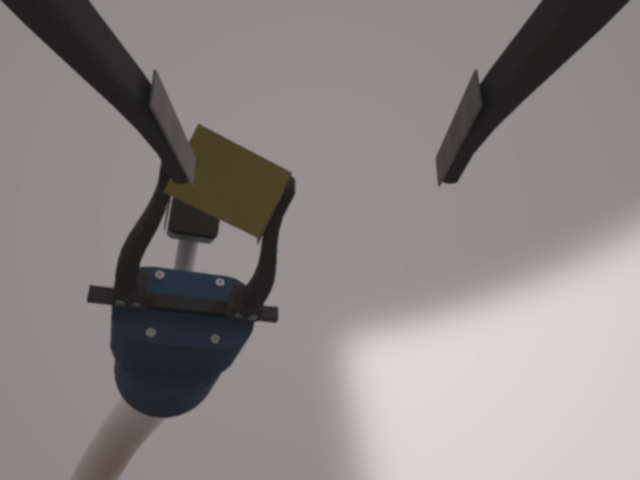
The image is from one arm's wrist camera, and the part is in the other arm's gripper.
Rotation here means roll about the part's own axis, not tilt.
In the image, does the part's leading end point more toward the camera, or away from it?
Toward
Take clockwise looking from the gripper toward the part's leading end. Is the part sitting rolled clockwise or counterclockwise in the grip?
Counterclockwise
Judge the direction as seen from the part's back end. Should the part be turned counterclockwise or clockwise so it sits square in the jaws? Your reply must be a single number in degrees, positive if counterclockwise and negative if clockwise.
-17
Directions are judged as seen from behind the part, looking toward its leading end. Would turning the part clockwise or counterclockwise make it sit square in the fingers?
Clockwise
